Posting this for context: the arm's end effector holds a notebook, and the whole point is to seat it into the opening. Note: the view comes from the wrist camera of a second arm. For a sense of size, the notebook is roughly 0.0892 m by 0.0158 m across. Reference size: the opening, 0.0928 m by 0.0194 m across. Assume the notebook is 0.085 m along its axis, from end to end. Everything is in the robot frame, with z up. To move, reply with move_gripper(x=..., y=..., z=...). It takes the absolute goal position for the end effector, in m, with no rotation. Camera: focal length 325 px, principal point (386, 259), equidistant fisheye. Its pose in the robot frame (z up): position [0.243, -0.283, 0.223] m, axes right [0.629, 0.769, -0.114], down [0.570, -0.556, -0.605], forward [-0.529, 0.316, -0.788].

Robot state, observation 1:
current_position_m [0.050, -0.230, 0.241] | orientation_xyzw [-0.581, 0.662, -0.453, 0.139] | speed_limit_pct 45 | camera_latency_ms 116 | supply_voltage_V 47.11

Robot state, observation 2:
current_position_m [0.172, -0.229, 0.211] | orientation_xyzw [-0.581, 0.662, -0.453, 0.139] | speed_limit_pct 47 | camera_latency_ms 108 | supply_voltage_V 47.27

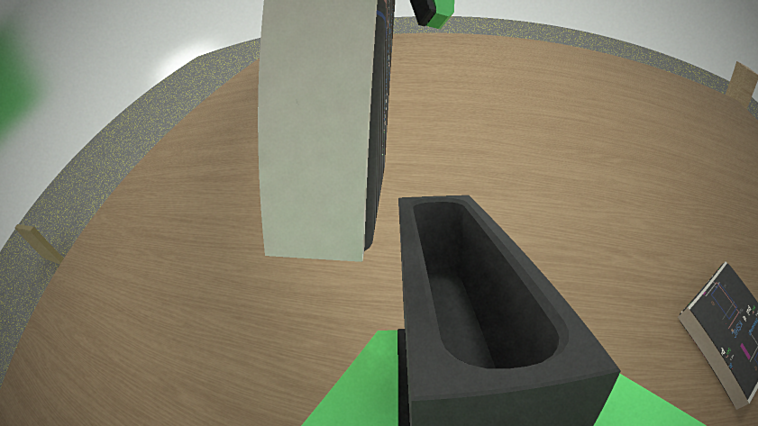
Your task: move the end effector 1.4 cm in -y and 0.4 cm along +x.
move_gripper(x=0.176, y=-0.243, z=0.211)
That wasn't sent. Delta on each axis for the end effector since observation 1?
[0.122, 0.001, -0.030]
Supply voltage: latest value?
47.27 V
